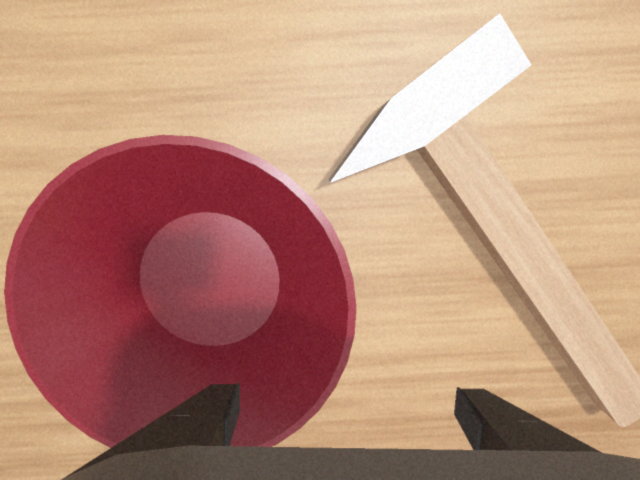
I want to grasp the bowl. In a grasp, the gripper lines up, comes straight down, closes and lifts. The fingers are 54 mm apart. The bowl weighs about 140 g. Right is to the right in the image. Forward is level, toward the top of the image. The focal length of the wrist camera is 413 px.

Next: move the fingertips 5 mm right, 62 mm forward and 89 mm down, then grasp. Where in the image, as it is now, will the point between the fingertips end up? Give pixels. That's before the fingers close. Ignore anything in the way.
(345, 149)

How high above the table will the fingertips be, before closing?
36 mm

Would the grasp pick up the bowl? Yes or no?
No

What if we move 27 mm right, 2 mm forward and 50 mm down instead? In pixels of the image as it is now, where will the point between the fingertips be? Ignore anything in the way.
(409, 315)

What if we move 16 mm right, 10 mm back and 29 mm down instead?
(389, 376)
